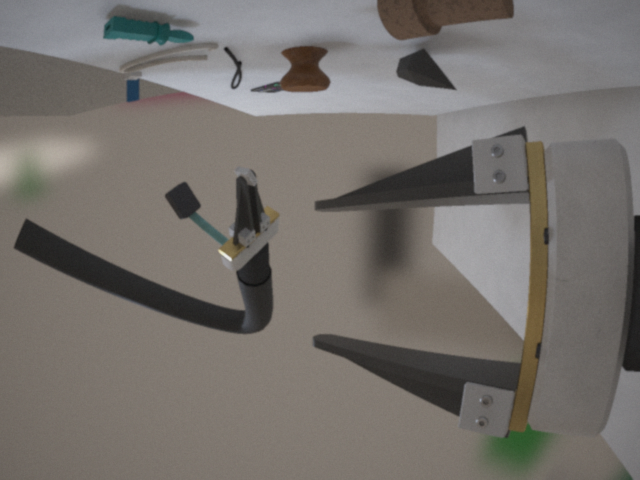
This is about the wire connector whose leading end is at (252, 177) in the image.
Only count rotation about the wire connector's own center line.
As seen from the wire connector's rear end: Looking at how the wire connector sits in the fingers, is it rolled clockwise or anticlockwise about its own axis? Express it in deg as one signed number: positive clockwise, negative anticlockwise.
15

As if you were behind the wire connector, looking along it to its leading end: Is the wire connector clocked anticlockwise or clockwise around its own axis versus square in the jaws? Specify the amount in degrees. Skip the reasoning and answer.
15° clockwise
